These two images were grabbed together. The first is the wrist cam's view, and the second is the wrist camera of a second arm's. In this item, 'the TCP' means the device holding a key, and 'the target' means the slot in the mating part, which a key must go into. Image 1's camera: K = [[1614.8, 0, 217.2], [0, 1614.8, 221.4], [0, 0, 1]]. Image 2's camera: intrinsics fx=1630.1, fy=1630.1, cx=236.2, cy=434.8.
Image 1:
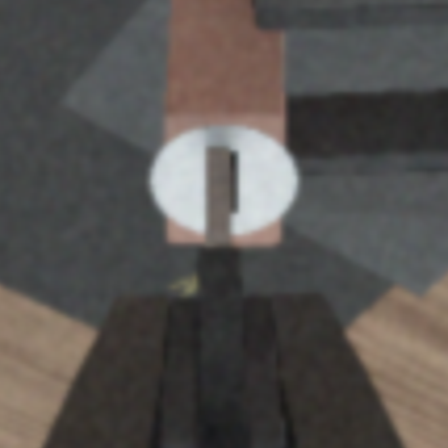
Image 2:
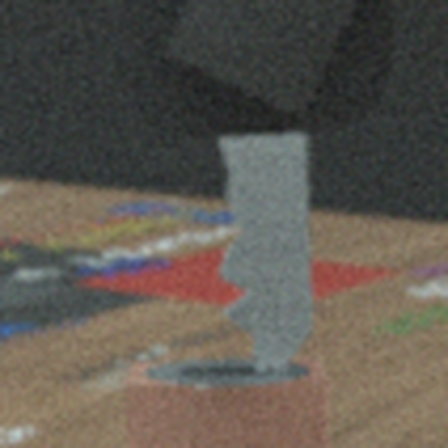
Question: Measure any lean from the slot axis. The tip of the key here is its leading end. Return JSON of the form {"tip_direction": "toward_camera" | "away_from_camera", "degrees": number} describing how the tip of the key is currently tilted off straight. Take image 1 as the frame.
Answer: {"tip_direction": "toward_camera", "degrees": 2}
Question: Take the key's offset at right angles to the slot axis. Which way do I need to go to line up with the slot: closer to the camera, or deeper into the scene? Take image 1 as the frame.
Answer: Deeper into the scene.
